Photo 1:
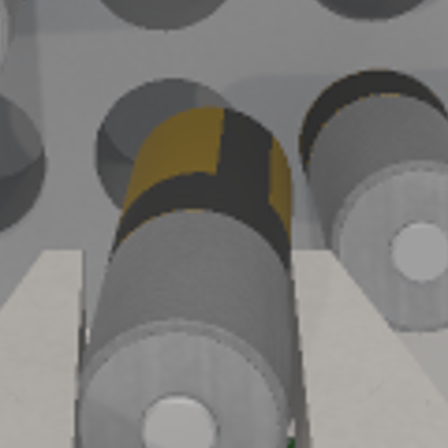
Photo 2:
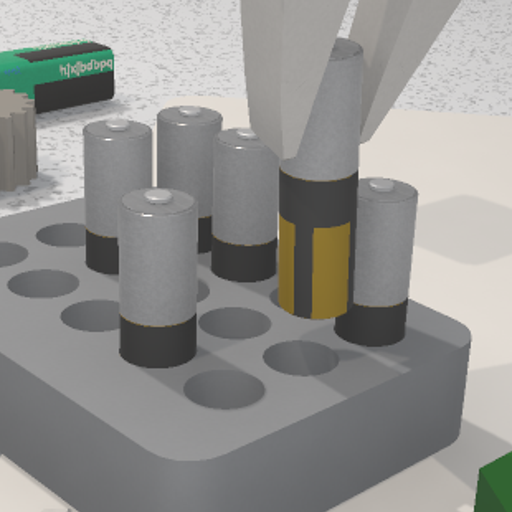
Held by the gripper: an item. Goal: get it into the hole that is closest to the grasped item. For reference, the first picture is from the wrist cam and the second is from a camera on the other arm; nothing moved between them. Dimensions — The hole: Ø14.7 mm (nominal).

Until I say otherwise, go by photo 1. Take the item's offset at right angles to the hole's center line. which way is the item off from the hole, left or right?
right
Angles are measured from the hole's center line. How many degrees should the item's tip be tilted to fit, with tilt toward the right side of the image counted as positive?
-4°
